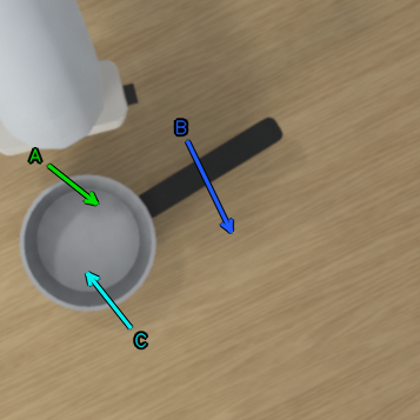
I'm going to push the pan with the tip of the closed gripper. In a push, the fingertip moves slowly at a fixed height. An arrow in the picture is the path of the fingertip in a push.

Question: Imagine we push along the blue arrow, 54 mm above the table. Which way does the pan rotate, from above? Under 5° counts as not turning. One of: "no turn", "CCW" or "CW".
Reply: CW
